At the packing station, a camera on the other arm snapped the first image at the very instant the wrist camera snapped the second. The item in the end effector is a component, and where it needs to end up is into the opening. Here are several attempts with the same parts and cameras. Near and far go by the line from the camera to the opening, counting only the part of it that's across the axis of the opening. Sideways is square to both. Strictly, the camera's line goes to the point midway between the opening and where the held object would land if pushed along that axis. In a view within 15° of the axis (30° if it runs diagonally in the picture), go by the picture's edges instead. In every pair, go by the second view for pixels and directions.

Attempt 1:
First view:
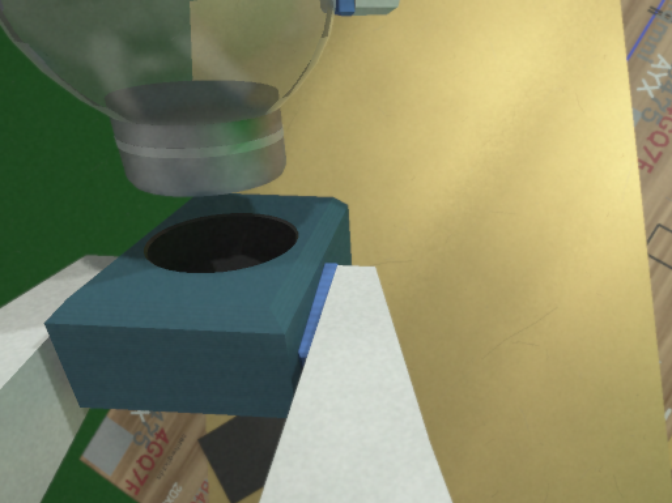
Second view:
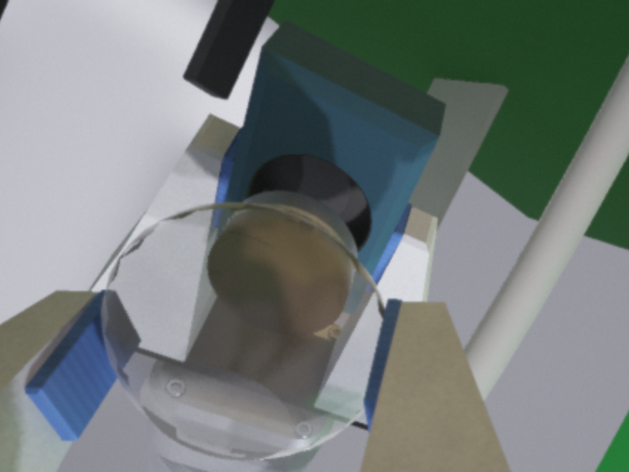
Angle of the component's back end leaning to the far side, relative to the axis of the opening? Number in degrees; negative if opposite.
0

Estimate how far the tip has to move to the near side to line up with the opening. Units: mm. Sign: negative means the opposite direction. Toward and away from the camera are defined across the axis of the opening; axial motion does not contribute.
0
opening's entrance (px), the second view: (309, 213)

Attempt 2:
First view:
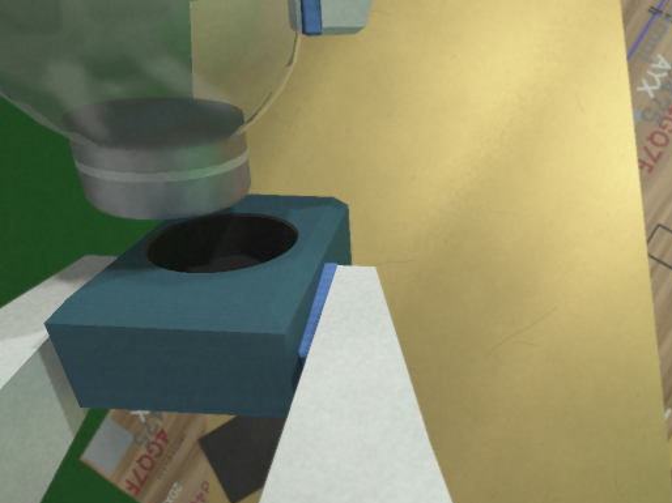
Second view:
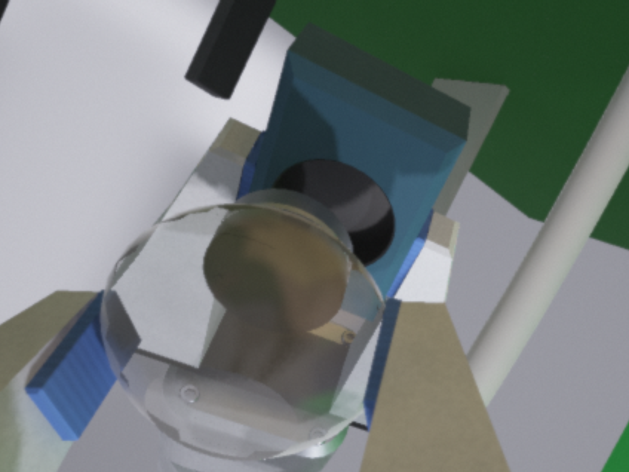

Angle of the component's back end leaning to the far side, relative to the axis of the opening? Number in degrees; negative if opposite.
0
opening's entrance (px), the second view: (332, 218)

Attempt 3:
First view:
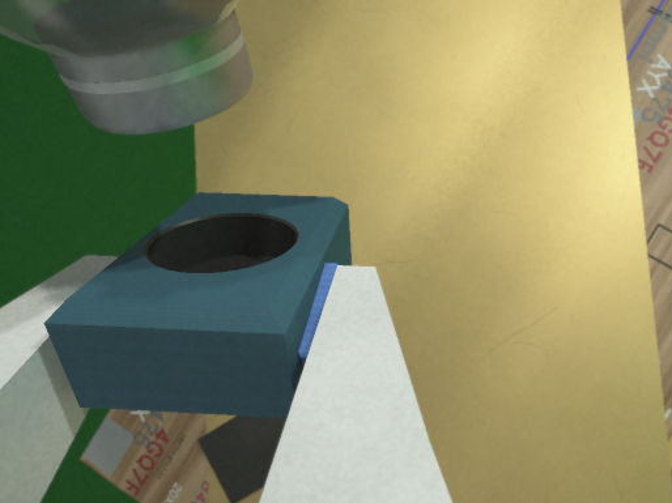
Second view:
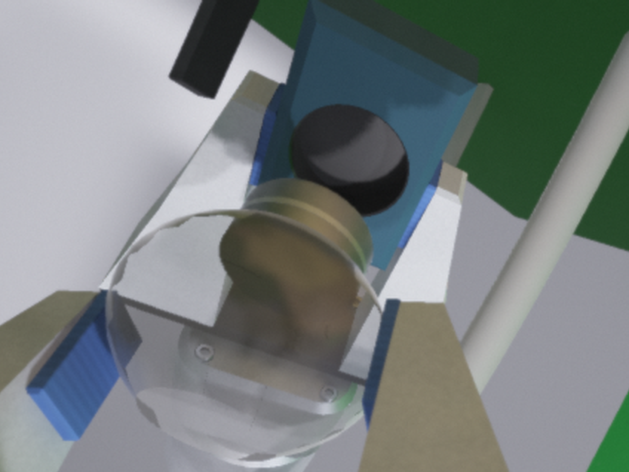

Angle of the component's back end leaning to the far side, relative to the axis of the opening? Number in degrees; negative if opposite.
14

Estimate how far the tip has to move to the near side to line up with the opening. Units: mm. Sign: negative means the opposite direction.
2
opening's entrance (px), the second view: (349, 164)

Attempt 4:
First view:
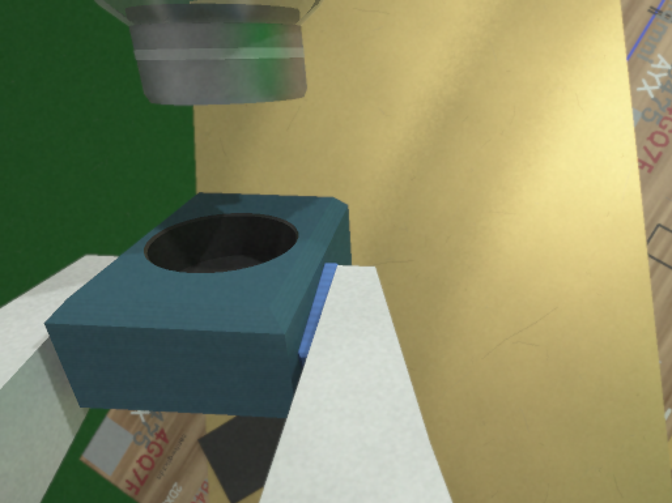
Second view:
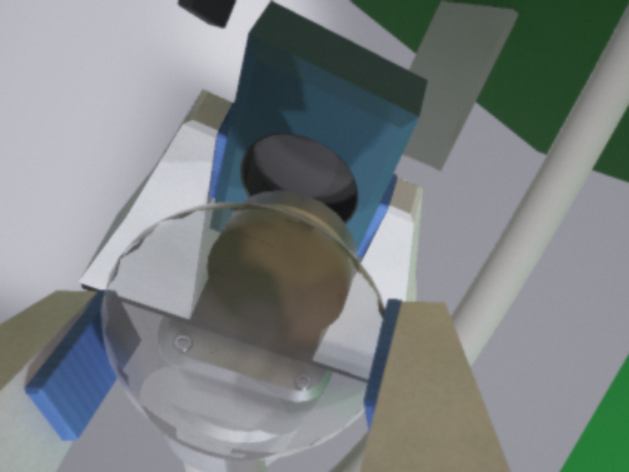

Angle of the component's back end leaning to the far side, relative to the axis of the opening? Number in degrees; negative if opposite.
-5

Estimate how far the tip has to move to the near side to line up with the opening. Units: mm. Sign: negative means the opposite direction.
-4
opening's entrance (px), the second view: (300, 187)

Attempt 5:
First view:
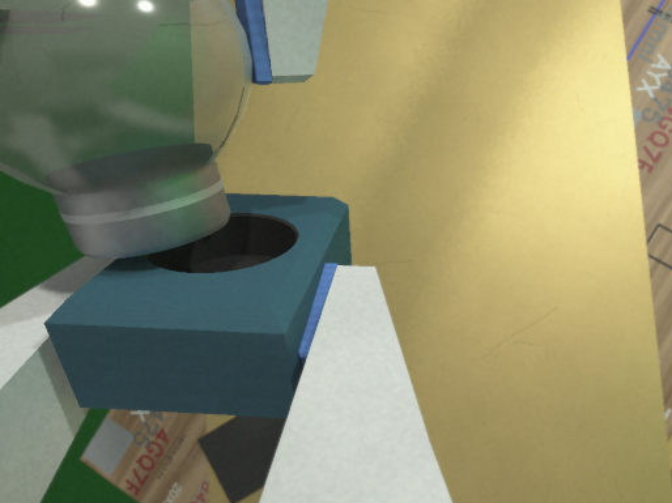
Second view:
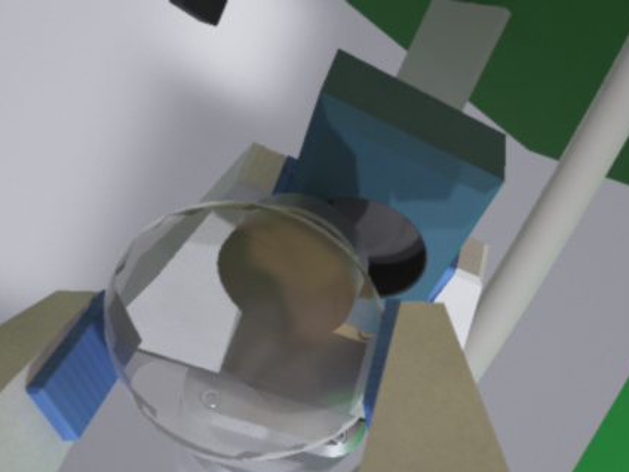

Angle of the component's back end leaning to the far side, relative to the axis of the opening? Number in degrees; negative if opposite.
-5
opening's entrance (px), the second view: (362, 252)
